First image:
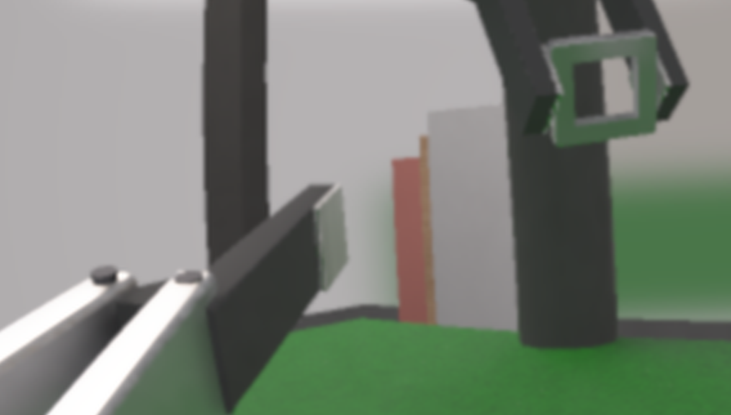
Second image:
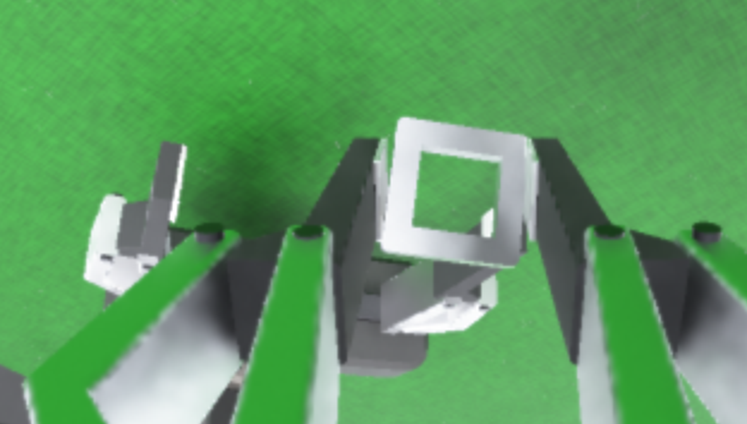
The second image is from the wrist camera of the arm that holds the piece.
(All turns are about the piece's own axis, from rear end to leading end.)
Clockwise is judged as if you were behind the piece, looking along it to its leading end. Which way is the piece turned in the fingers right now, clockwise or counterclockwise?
clockwise
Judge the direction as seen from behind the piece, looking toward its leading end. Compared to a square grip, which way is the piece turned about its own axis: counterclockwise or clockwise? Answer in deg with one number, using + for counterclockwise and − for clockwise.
-6.2
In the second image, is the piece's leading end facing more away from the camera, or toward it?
away
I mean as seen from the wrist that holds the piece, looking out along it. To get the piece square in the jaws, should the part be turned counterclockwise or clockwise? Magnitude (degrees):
6.2° counterclockwise
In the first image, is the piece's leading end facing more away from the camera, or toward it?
toward
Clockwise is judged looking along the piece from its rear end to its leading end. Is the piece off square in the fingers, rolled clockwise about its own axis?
yes
